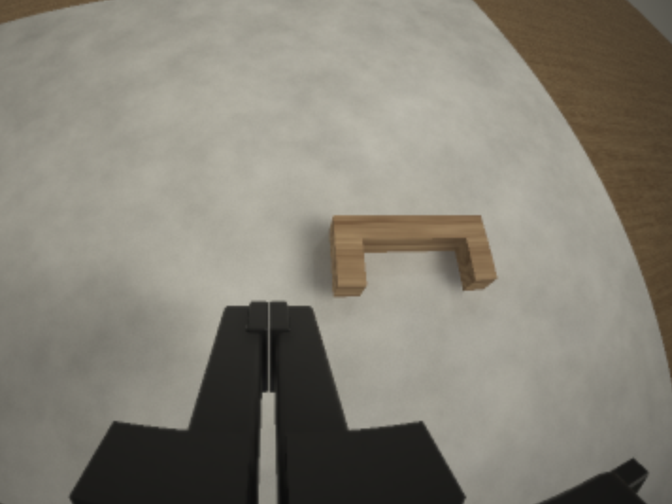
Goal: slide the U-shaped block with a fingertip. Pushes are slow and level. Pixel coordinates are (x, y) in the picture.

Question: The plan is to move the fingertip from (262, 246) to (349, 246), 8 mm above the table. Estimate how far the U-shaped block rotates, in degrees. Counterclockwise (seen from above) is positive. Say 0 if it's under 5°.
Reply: 0
